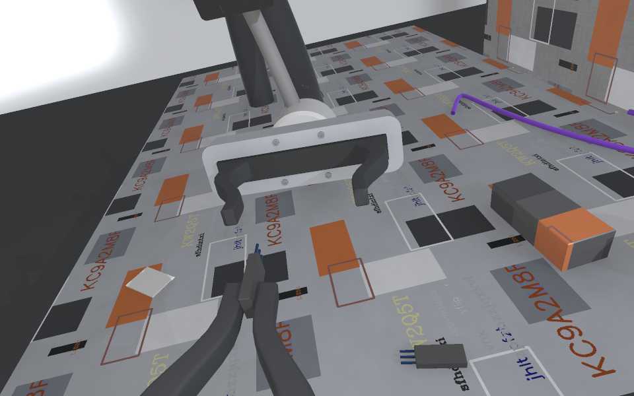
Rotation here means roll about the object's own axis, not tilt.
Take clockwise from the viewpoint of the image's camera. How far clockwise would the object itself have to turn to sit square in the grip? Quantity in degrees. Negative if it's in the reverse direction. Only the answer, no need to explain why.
+9
